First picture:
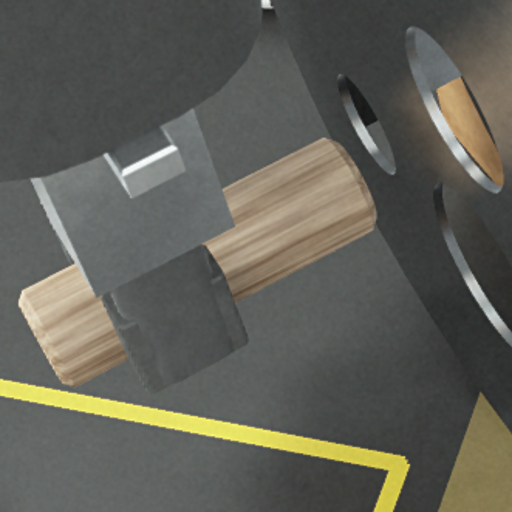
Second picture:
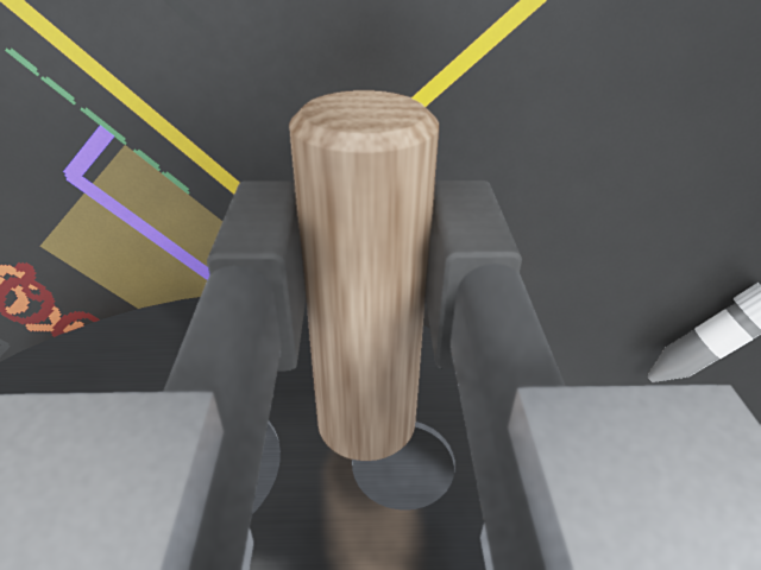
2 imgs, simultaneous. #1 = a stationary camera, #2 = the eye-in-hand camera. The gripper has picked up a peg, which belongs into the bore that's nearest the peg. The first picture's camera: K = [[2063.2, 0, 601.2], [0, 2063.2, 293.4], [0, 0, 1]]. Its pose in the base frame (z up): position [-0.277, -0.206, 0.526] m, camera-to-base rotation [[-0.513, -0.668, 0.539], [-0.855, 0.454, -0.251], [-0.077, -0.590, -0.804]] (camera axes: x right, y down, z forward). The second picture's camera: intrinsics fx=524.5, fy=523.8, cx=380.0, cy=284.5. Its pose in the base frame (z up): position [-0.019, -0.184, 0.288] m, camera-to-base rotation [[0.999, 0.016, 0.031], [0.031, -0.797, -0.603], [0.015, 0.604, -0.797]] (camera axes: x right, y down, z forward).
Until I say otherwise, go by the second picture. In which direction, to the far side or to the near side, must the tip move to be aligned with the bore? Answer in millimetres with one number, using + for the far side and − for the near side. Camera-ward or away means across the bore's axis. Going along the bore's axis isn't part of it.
-4
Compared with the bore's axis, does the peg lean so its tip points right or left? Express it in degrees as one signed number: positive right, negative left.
-1
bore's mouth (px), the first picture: (366, 124)
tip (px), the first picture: (355, 180)
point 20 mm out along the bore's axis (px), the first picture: (277, 171)
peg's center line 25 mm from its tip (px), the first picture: (241, 239)
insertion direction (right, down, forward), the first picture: [0.83, -0.48, 0.27]
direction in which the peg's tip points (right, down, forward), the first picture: [0.84, -0.47, 0.26]
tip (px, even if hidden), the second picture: (366, 423)
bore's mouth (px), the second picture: (403, 461)
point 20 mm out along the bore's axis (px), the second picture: (404, 400)
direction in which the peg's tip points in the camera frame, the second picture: [-0.01, 0.80, 0.60]
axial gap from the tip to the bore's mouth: 8 mm
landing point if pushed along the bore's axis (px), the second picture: (367, 445)
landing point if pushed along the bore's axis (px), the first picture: (389, 162)
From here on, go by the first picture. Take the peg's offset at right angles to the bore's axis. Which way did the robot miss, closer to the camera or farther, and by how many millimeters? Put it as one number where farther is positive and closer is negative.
-2 mm
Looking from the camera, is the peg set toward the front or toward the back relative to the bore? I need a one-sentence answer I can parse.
It is set toward the front.
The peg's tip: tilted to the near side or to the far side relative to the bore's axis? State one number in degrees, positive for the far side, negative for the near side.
-1
